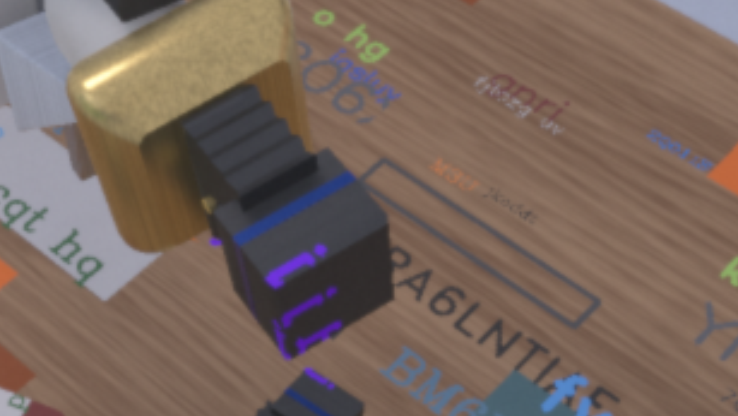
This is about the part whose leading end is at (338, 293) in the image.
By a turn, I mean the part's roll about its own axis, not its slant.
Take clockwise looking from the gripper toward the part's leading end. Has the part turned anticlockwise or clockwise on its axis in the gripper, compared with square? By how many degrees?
clockwise, 7°
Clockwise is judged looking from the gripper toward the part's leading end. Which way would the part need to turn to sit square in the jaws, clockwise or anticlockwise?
anticlockwise
